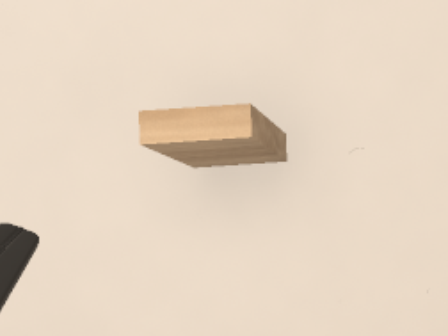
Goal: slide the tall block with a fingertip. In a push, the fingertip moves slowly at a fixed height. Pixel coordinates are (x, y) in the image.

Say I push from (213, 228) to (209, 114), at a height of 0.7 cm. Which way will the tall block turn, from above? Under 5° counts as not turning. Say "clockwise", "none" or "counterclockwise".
clockwise

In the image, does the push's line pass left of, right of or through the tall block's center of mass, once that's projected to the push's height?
Left of it

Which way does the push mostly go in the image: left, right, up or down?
up
